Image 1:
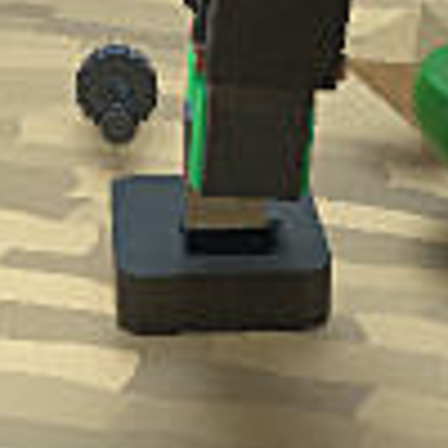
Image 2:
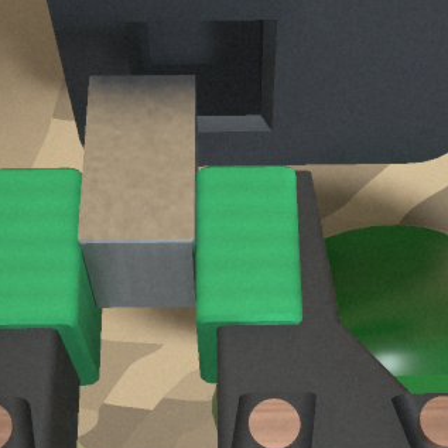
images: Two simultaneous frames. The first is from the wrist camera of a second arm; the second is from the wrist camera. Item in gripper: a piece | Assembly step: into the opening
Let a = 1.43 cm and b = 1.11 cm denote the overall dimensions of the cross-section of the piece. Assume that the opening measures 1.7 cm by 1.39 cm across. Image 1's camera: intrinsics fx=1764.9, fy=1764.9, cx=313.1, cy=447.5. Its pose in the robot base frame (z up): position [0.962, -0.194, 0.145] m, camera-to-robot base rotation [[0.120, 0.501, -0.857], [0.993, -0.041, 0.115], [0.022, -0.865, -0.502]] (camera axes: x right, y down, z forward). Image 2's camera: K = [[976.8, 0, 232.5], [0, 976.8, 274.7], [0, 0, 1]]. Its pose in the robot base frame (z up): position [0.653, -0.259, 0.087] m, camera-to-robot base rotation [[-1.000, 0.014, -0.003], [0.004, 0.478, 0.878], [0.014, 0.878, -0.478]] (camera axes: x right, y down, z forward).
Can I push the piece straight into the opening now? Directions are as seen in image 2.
No. Move the piece 6.3 mm right and 1.7 mm away from the camera. Then guide it straight in.
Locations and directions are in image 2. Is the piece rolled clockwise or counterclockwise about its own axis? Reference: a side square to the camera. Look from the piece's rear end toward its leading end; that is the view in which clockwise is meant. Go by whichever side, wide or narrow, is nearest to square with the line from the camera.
counterclockwise
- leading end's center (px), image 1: (224, 217)
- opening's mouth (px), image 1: (233, 237)
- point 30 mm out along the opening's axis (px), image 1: (233, 82)
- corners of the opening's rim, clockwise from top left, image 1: (186, 223), (274, 221), (282, 250), (190, 253)
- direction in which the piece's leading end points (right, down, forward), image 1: [-0.02, 0.86, 0.50]
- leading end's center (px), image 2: (147, 115)
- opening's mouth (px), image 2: (203, 80)
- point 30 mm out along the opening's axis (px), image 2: (203, 309)
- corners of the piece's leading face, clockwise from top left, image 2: (89, 73), (195, 73), (198, 152), (104, 153)
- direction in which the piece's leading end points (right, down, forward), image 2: [-0.01, -0.88, 0.48]
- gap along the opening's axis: 6.7 mm
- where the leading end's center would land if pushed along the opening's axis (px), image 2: (148, 69)
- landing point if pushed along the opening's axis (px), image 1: (224, 250)
